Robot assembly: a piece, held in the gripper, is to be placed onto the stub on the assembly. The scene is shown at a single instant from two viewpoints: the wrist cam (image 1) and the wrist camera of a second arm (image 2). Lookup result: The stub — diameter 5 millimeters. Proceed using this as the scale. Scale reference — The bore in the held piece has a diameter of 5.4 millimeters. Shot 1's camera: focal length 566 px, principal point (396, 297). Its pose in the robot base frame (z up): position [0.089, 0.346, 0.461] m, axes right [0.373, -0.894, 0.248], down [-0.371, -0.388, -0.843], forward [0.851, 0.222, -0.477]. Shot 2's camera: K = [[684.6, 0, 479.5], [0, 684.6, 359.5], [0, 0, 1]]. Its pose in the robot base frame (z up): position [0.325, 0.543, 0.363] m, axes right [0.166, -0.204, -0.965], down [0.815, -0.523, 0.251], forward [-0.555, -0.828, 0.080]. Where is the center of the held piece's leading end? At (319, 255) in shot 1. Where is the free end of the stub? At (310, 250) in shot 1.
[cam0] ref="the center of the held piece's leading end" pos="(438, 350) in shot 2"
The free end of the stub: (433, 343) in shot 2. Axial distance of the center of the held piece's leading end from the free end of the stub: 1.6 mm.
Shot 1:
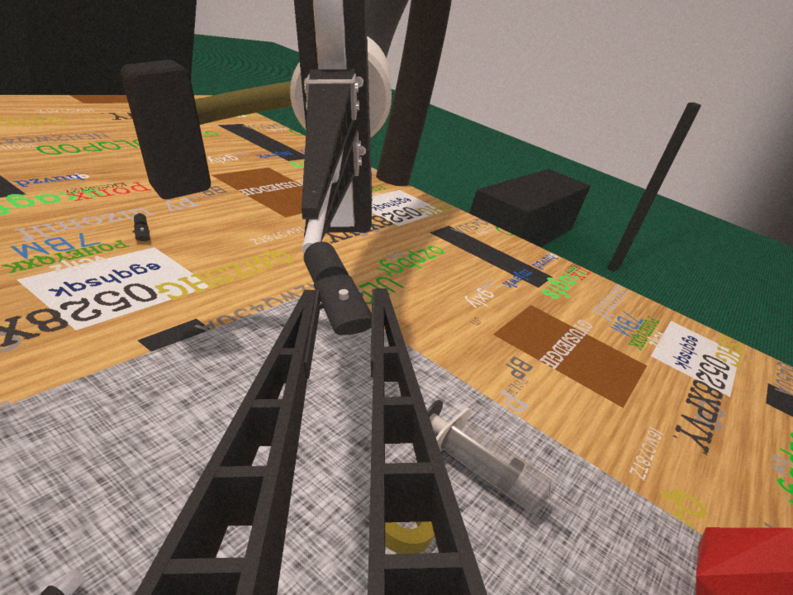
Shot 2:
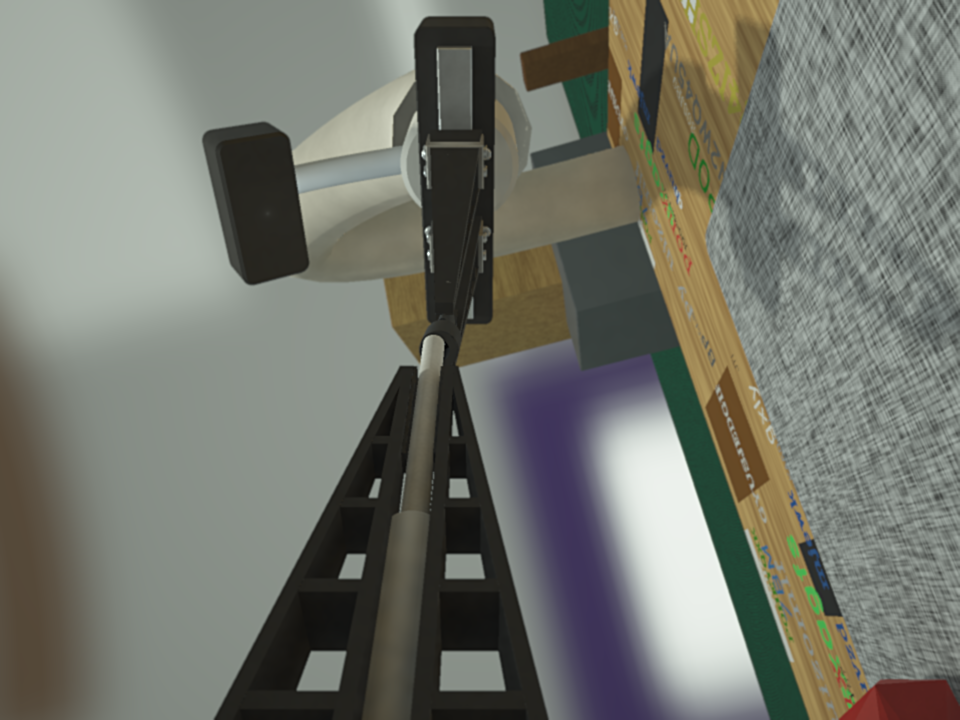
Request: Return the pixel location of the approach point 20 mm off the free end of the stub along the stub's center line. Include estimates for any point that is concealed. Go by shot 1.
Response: (302, 286)
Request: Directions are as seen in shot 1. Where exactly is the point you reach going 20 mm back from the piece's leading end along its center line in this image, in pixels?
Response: (337, 290)
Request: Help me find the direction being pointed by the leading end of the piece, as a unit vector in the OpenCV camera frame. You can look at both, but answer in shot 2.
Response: [-0.01, 0.23, -0.97]
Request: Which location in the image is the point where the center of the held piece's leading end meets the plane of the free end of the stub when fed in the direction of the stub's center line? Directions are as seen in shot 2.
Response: (438, 353)
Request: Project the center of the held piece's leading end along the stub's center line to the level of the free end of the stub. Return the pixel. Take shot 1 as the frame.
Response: (320, 253)
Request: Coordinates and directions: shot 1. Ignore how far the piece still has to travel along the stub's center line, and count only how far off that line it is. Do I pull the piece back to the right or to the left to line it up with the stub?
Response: left
